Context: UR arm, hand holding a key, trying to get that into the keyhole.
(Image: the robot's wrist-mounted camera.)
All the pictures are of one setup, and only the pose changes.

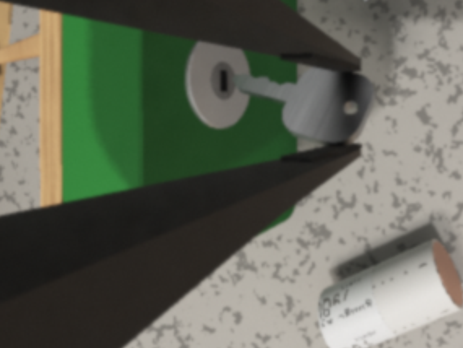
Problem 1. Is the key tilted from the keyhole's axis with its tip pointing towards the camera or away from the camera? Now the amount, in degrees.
1 degree away

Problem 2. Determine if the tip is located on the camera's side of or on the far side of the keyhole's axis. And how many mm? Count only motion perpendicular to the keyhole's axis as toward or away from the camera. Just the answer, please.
7.1 mm to the camera's side

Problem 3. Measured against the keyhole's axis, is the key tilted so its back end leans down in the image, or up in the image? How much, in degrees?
14 degrees down
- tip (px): (235, 79)
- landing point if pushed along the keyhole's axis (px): (208, 80)

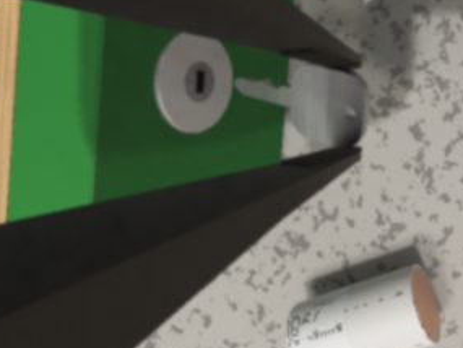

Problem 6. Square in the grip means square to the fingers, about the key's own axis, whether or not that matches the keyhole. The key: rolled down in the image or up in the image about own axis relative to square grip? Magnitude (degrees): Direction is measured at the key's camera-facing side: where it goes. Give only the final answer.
20 degrees down

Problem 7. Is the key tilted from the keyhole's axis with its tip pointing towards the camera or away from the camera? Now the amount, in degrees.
2 degrees away

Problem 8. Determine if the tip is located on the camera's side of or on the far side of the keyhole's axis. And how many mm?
4.4 mm to the far side

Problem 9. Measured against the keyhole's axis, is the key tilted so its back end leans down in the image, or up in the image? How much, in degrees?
9 degrees down
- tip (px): (237, 81)
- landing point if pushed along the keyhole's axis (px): (210, 79)

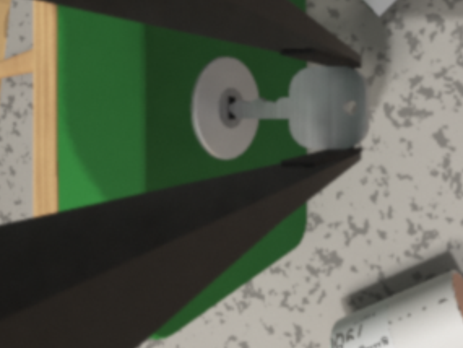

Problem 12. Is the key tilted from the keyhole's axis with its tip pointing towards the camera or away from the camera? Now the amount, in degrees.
0 degrees

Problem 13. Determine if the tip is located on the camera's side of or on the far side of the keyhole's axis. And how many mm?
0.0 mm

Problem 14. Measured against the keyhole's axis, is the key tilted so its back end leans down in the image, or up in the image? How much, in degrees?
0 degrees
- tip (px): (232, 107)
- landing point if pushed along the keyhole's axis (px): (231, 107)

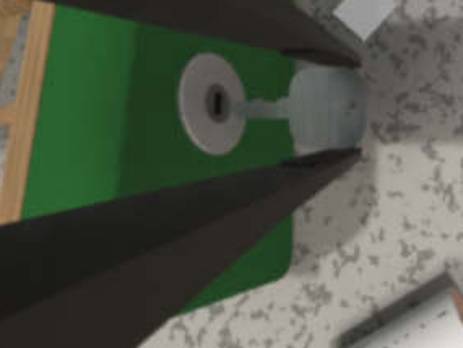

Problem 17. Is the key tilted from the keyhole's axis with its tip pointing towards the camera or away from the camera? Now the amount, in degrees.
2 degrees away

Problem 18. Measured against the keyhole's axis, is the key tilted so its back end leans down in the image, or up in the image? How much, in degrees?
5 degrees down
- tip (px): (232, 107)
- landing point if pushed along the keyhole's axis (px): (218, 109)

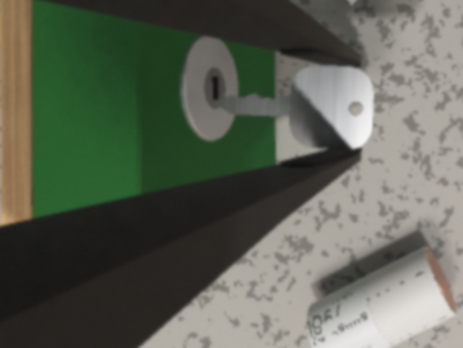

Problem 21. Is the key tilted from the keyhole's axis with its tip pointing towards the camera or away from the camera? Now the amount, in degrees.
3 degrees towards

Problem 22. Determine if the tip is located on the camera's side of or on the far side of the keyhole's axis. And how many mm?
5.5 mm to the camera's side

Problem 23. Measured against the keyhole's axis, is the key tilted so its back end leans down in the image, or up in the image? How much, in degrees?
3 degrees down
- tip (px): (220, 102)
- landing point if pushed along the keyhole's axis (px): (205, 102)

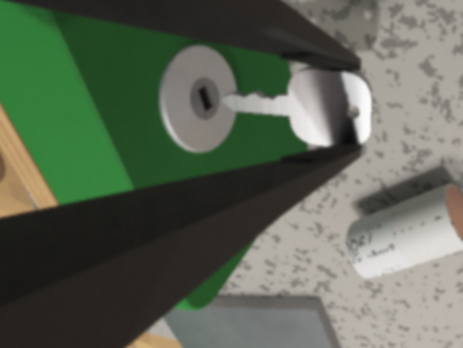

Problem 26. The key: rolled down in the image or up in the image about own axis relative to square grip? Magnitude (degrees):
24 degrees down

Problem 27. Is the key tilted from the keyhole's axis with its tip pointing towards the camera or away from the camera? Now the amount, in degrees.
8 degrees towards

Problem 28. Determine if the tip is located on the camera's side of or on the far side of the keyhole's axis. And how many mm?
1.2 mm to the far side

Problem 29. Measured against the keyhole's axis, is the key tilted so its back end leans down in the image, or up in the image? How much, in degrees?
5 degrees down
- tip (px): (225, 98)
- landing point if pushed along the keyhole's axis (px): (208, 98)

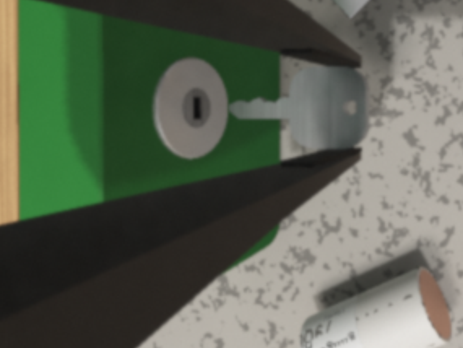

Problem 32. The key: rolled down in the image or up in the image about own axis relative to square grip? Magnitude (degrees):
0 degrees

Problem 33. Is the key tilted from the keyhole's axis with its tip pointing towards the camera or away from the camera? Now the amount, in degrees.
0 degrees

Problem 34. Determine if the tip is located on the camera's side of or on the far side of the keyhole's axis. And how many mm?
0.0 mm

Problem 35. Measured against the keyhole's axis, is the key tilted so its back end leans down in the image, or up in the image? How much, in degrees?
0 degrees
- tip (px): (232, 107)
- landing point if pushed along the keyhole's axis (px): (196, 108)
